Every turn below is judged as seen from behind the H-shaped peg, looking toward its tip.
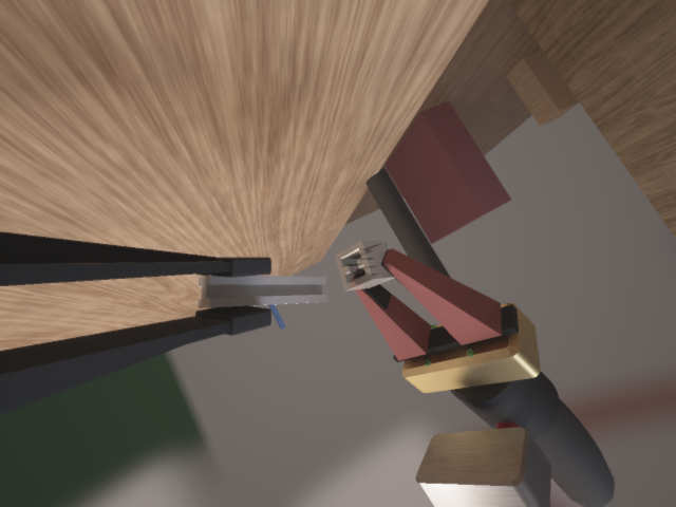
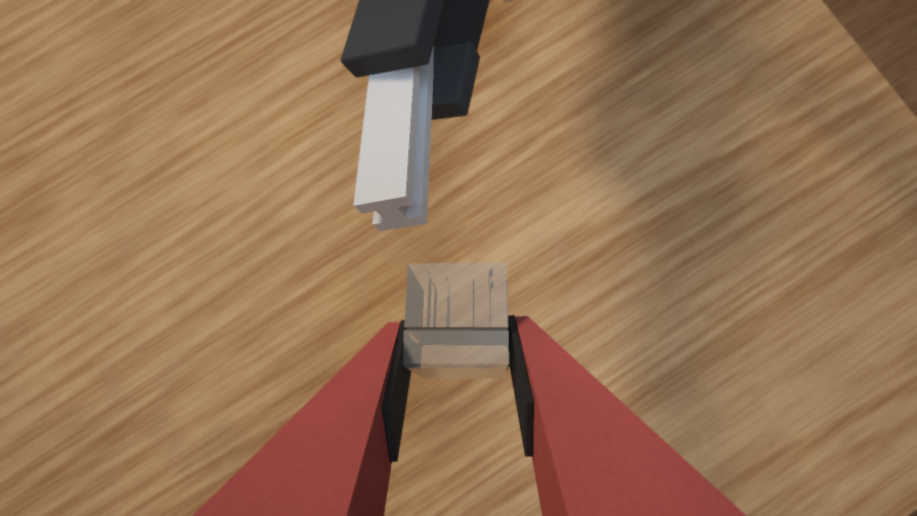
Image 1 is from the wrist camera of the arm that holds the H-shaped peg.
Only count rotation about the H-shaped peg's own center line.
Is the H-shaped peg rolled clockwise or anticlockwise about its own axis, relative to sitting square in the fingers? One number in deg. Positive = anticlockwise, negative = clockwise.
8.7
